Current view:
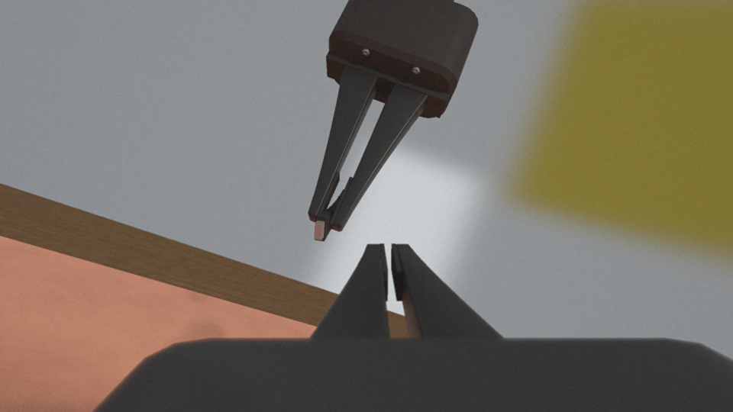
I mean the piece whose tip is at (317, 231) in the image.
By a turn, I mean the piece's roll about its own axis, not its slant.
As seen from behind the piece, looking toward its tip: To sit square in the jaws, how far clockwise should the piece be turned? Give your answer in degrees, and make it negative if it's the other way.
-14

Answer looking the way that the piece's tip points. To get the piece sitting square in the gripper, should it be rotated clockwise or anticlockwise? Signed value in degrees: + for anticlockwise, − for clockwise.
14

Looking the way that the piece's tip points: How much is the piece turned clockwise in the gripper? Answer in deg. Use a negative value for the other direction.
14

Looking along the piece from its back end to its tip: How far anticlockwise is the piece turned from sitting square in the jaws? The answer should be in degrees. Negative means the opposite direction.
-14
